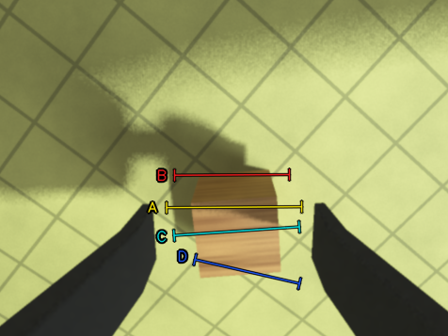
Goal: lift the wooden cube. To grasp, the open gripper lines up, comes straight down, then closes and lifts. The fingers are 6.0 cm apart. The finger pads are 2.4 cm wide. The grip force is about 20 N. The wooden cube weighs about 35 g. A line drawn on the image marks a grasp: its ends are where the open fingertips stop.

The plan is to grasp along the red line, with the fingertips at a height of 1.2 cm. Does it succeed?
Yes
